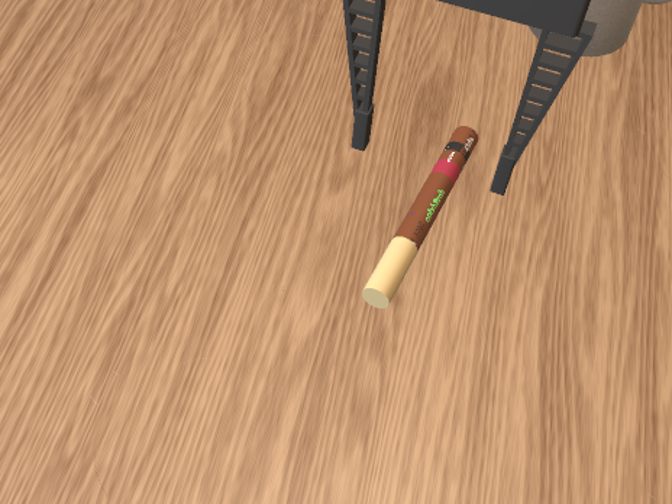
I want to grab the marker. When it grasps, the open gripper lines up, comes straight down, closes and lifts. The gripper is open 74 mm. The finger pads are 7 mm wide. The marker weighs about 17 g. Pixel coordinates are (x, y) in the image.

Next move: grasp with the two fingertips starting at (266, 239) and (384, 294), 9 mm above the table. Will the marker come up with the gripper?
No.
